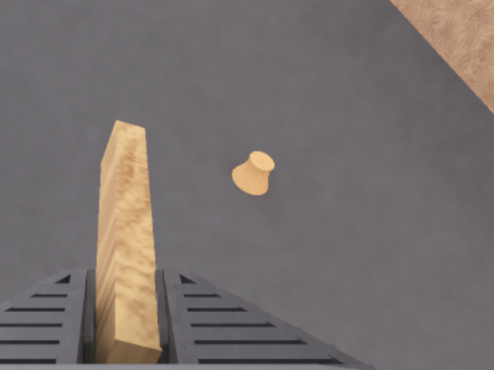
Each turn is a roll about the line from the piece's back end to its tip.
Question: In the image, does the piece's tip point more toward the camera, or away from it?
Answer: away

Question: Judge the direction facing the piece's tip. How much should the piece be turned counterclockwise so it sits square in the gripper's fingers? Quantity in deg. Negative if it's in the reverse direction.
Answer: -18
